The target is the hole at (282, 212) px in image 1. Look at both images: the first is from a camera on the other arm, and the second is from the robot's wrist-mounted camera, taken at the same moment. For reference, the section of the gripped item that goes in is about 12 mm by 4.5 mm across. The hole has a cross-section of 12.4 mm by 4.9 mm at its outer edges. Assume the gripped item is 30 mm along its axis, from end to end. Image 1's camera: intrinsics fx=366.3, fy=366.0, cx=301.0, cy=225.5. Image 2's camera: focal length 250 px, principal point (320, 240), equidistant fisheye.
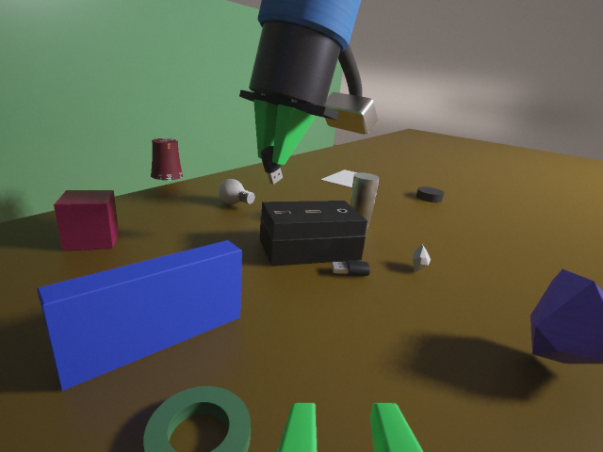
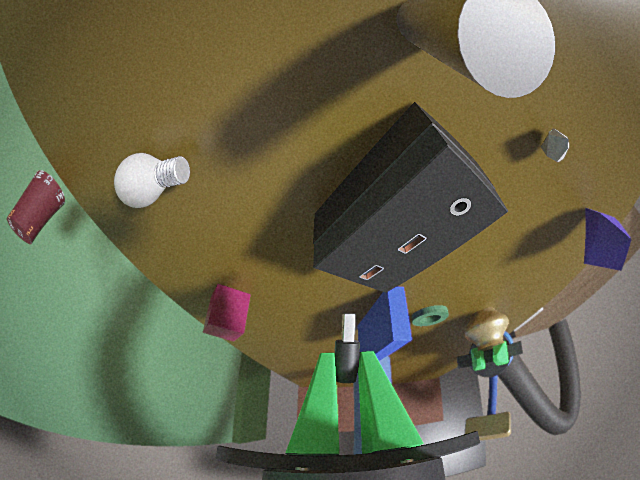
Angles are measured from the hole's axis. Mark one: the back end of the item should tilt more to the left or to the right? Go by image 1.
right
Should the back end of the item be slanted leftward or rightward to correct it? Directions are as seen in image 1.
It should be slanted rightward.
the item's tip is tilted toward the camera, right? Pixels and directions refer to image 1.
no
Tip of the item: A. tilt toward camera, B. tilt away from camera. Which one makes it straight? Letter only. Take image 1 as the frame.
A
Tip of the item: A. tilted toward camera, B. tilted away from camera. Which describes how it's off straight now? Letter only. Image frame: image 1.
B
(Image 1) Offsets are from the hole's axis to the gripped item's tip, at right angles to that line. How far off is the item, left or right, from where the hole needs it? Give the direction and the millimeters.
7.0 mm left
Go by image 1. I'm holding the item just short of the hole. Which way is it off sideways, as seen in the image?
Left.
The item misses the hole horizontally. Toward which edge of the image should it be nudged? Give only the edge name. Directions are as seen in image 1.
right
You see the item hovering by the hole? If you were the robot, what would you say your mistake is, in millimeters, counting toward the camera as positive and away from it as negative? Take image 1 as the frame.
-11.6 mm
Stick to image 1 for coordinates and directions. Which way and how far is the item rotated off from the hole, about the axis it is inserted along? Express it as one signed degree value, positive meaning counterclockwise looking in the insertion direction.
+32°
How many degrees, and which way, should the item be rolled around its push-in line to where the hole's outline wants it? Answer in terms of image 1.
32° clockwise.
